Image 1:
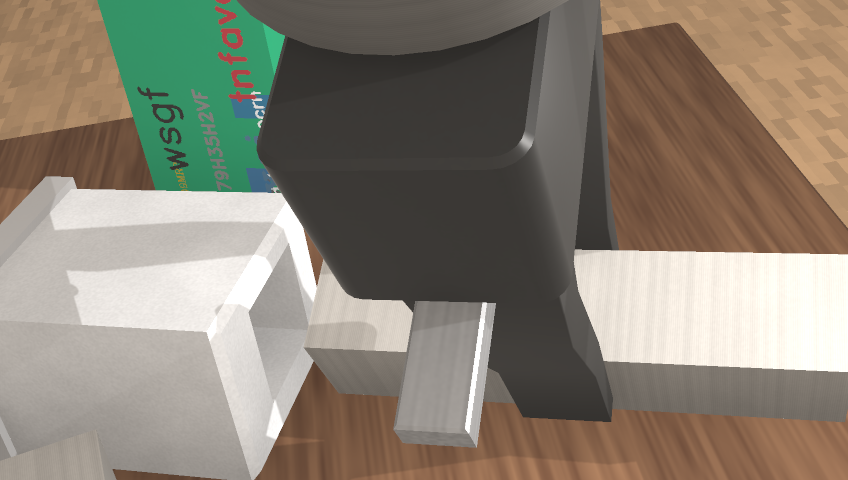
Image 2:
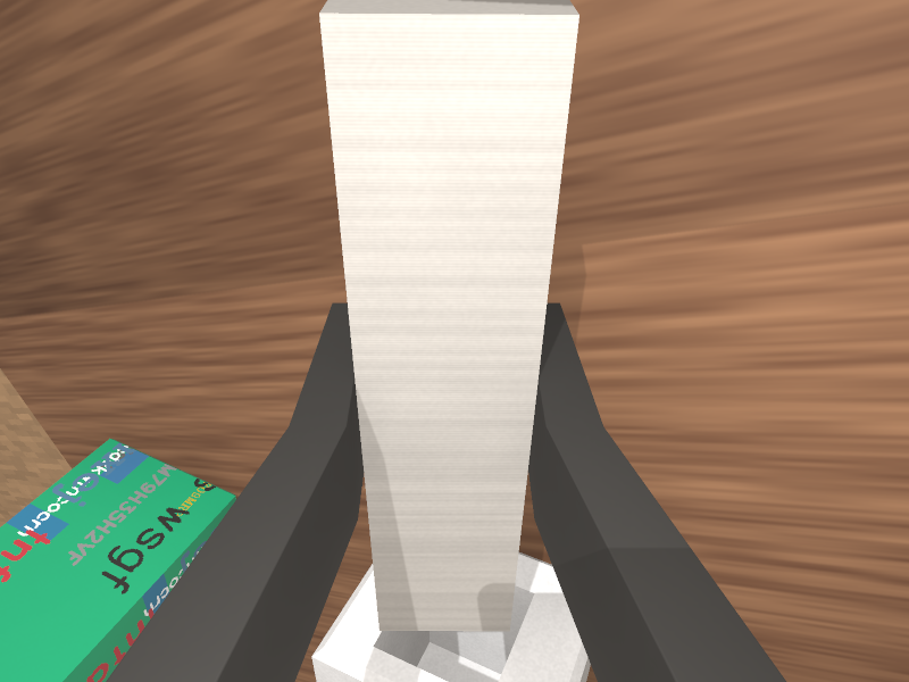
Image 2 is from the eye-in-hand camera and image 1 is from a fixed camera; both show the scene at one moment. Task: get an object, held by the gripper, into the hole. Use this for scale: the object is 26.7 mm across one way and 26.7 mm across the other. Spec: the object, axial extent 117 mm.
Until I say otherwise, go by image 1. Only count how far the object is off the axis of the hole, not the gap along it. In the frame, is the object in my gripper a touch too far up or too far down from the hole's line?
up
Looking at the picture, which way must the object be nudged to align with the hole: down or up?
Down
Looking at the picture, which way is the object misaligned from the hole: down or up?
Up
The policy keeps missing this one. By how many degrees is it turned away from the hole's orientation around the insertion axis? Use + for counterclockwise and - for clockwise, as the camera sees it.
25°
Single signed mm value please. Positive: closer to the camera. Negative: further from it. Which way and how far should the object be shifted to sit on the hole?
5
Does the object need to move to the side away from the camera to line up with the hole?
No
